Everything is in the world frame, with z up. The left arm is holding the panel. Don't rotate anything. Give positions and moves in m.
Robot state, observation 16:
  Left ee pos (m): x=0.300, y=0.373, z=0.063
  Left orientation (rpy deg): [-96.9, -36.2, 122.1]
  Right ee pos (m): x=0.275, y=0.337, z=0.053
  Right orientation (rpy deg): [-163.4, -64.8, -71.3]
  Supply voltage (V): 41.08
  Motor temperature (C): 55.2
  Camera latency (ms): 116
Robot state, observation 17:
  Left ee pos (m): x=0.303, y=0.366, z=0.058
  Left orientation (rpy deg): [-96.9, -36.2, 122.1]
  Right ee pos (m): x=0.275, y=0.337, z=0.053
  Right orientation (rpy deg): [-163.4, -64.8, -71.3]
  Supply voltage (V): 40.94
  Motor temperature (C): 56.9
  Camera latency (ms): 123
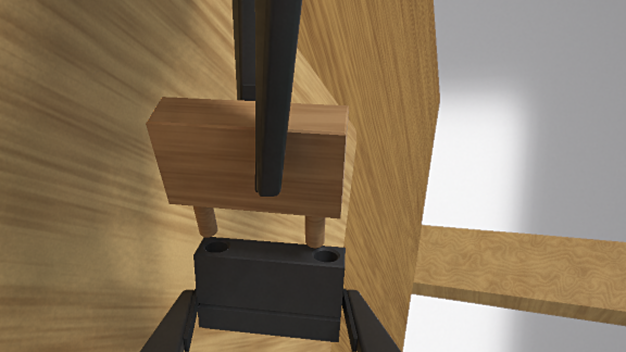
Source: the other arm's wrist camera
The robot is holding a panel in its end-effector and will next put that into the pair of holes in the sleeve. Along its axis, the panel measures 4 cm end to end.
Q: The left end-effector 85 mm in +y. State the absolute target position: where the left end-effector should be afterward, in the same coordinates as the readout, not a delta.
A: x=0.303, y=0.451, z=0.058
